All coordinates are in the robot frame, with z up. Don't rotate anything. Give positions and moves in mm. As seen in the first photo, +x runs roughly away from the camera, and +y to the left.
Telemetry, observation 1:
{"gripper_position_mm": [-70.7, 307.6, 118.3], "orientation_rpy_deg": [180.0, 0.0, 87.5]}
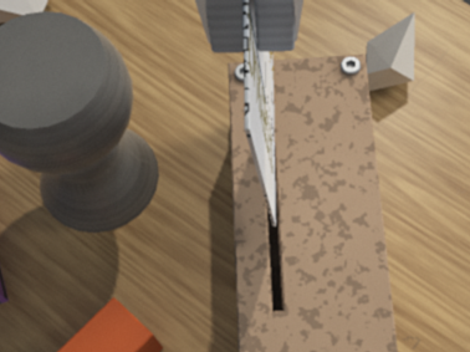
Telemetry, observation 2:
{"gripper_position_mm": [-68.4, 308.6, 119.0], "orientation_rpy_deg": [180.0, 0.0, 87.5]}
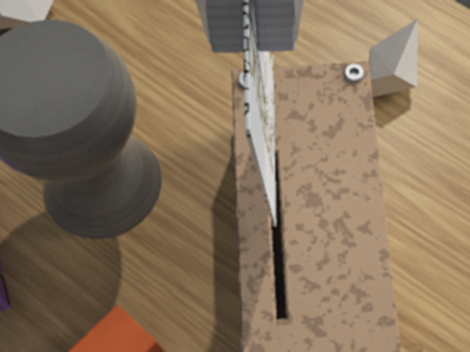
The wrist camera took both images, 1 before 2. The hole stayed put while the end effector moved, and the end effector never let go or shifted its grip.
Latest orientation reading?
[180.0, 0.0, 87.5]
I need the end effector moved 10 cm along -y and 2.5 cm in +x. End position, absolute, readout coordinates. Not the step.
[-43.4, 208.6, 119.0]
